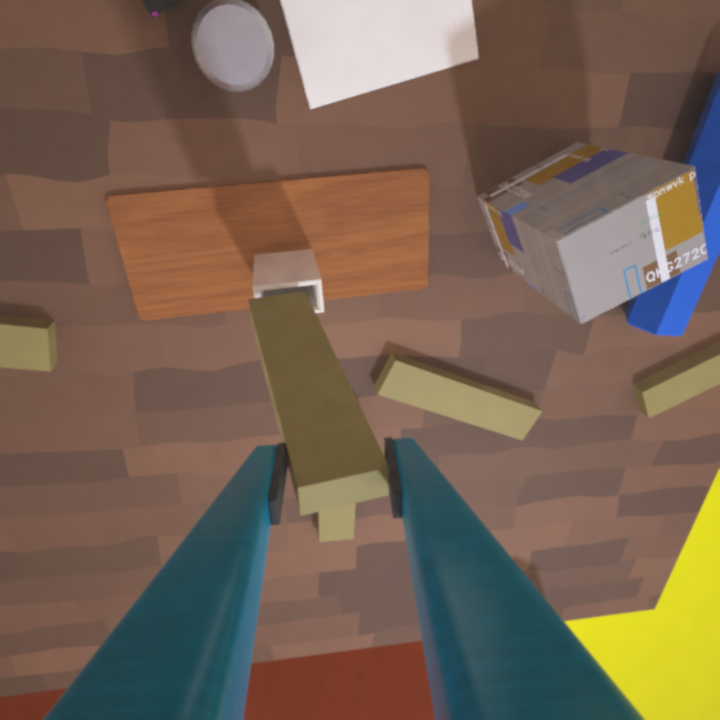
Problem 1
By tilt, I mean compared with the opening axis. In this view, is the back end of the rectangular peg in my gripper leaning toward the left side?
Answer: No

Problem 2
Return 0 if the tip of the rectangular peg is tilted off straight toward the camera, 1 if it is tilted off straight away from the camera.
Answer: 0

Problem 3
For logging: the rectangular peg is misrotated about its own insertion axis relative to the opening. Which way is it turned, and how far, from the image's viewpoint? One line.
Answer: clockwise 2 degrees

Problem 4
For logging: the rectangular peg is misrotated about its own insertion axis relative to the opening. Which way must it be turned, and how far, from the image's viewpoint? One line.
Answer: counterclockwise 2 degrees

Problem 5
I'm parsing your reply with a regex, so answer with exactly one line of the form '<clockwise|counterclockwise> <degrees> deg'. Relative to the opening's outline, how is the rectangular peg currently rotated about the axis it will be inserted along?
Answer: clockwise 2 deg

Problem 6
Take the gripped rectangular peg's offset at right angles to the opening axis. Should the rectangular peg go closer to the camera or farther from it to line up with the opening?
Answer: Farther

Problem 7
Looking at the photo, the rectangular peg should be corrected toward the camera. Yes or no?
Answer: No

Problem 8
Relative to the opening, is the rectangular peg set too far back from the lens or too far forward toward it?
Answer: Too far forward toward the lens, 1.0 mm.

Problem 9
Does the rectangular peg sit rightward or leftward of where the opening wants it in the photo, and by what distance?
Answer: Leftward, 4.8 mm

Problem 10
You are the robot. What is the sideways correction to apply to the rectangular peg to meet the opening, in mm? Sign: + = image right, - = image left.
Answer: +4.8 mm
